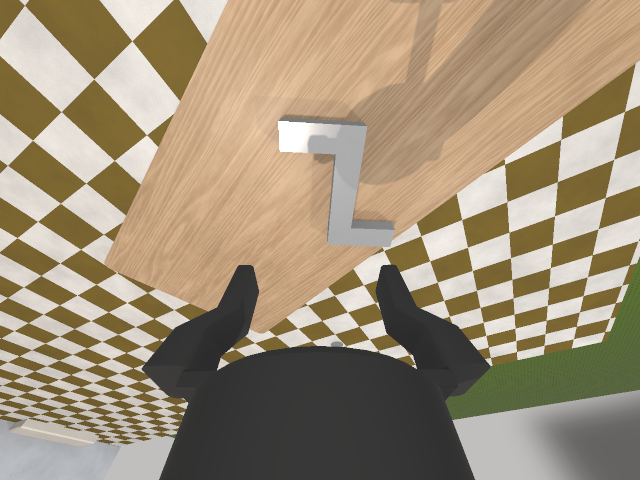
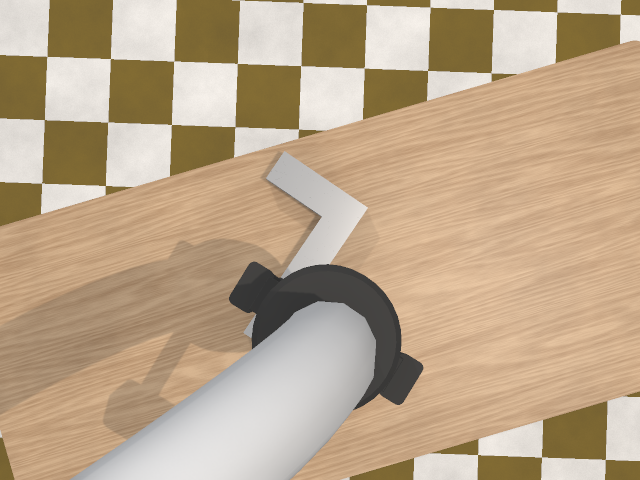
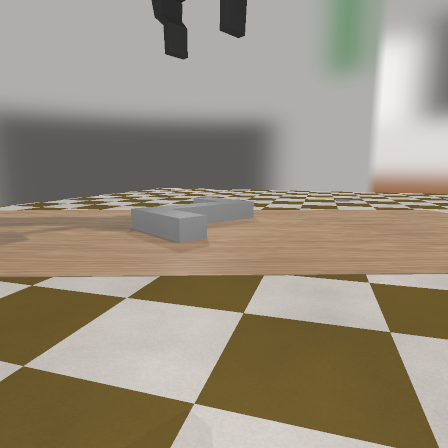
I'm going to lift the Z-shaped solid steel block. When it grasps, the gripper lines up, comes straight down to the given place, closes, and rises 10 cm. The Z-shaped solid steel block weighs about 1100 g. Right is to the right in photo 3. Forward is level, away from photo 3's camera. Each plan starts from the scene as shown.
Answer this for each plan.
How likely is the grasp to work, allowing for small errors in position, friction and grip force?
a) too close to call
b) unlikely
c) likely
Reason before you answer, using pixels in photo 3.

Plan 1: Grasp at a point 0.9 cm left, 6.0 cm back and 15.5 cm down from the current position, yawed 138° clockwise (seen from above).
Open fingertips: [145, 226] and [229, 228]
Their height above the table: 1.2 cm
Way in: clear.
The fingers overlap it by 0.8 cm from their tips.
They meet a corner or a slope.
That's too steep for friction to hold.
Answer: b

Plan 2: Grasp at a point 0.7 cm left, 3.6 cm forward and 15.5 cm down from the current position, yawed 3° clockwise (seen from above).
Open fingertips: [180, 208] and [218, 214]
Their height above the table: 1.2 cm
Way in: clear.
The fingers overlap it by 0.7 cm from their tips.
Width at the pads: 2.6 cm
Once gripped, the pads press on it head-on.
Weight: about 1100 g
Center of mass: [198, 213], 0.1 cm horizontally from the middle of where it's gripped
The pads can hold that.
Answer: c

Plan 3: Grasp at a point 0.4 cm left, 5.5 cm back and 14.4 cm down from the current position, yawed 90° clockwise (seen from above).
Open fingertips: [157, 216] and [223, 208]
Their height above the table: 2.3 cm
Way in: clear.
Between the pads: nothing. They close 0.4 cm short of it.
Answer: b
